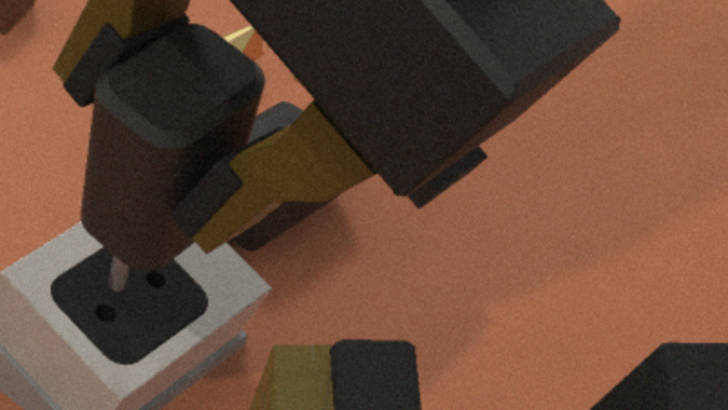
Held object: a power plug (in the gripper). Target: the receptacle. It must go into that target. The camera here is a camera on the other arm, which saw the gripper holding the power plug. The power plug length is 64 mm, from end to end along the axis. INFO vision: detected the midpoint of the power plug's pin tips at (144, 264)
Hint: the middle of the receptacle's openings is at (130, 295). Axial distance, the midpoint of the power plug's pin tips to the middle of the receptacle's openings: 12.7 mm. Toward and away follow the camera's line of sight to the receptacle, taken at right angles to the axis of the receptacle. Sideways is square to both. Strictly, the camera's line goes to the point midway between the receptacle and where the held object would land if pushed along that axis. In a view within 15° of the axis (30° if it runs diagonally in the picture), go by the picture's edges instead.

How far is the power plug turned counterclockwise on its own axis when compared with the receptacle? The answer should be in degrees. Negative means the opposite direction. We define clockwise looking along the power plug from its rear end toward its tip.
0

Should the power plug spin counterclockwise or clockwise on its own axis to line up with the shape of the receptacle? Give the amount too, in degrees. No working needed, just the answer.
0°

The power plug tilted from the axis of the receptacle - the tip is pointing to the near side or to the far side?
far side

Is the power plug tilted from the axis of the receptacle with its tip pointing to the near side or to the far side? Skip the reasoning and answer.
far side

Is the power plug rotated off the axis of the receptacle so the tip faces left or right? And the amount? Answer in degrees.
11° right

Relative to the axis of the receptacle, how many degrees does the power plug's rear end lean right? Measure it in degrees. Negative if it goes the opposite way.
-11
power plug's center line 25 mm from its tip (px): (157, 199)
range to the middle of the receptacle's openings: 31.8 cm
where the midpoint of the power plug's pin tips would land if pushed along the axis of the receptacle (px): (127, 293)
